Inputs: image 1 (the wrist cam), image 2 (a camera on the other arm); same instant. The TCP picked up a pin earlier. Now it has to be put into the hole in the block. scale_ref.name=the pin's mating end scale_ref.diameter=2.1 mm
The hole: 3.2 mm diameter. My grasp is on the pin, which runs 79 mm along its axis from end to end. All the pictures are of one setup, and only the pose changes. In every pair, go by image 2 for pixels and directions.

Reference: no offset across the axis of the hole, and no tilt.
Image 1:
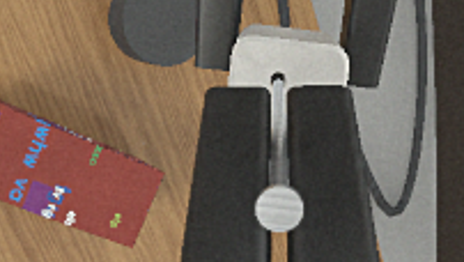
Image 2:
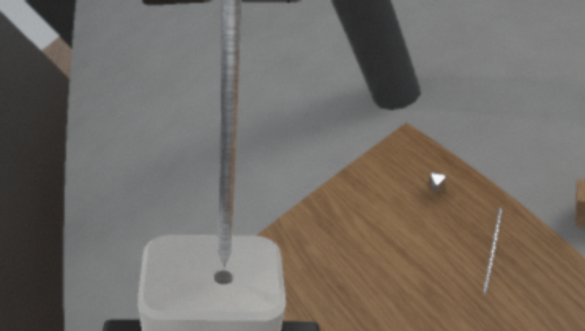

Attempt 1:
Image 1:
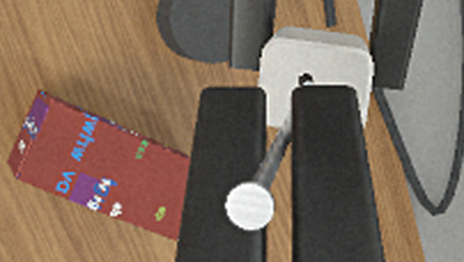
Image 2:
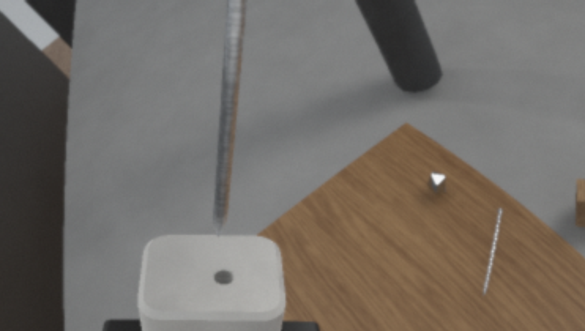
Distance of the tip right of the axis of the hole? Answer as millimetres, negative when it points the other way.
-1.0
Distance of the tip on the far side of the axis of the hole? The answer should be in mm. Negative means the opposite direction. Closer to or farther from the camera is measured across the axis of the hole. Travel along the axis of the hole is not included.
-1.2

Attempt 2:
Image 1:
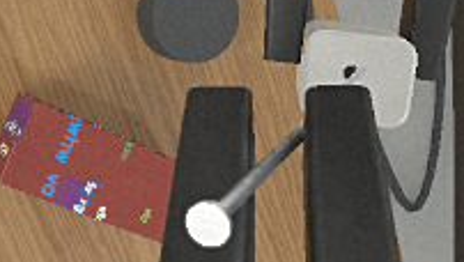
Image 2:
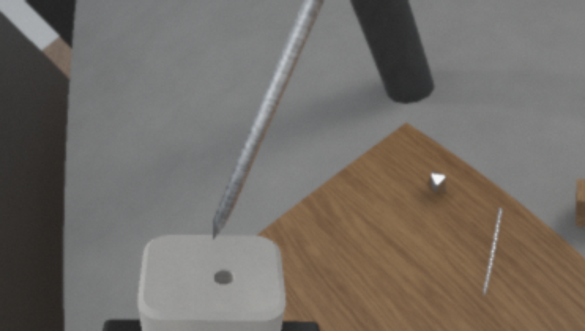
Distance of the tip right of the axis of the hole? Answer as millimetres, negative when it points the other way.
-1.7
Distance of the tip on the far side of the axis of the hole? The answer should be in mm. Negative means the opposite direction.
-2.8

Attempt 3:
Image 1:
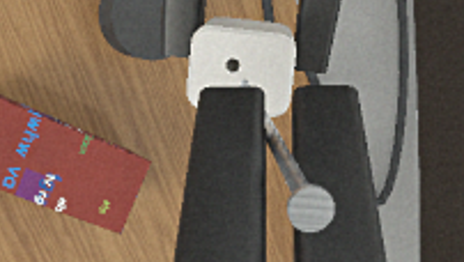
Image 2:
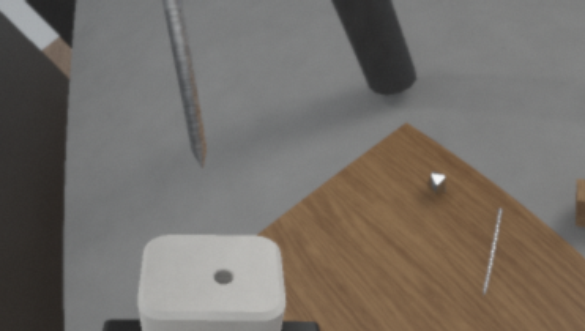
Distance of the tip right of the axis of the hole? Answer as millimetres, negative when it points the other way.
-3.3
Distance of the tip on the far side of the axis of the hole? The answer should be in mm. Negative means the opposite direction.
-0.1

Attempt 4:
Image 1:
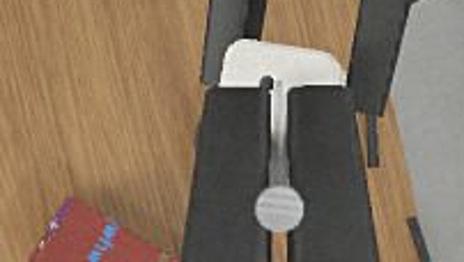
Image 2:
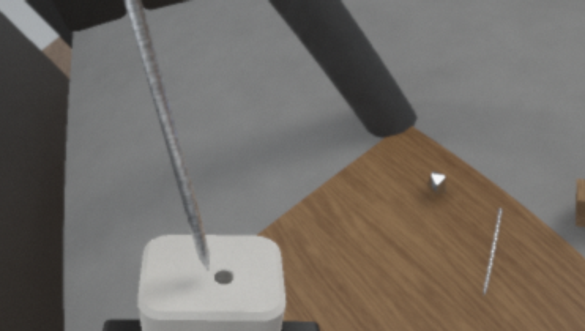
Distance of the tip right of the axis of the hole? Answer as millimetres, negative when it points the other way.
-2.6
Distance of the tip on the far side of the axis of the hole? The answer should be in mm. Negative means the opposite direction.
-0.5
